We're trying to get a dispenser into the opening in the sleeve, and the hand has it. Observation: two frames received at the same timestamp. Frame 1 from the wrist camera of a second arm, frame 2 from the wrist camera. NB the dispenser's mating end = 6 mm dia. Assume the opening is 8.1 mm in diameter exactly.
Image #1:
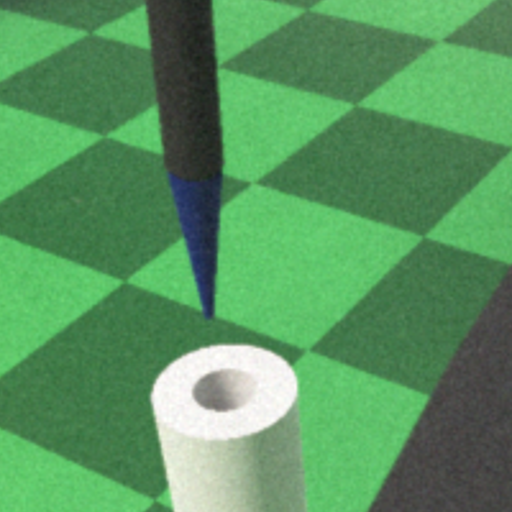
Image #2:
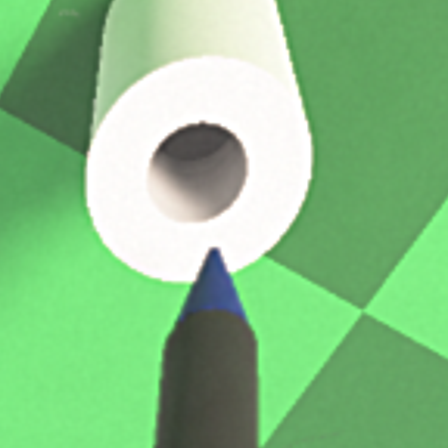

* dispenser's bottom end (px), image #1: (209, 316)
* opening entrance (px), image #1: (224, 389)
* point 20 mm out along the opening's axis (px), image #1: (205, 251)
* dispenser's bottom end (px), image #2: (213, 252)
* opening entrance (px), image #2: (196, 173)
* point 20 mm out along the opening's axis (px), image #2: (201, 252)
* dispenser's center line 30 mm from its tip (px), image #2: (207, 413)
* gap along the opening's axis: 8 mm
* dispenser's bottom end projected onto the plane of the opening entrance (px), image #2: (211, 220)
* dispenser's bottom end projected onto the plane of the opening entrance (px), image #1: (217, 370)
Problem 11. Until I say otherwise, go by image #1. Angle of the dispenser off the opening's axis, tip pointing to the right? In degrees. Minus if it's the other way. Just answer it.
-2.3
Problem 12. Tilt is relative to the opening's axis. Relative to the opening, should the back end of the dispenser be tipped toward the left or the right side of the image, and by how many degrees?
Toward the left side, 2.3 degrees
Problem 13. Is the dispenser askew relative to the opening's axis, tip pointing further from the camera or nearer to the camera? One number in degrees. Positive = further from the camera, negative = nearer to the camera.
-1.2
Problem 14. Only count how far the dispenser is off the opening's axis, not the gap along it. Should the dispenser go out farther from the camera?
No
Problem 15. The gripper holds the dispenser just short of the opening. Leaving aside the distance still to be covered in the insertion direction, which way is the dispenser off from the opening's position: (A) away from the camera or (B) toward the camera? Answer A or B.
A
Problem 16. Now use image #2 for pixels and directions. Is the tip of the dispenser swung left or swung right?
It's swung right.
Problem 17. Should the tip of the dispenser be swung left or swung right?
It should be swung left.
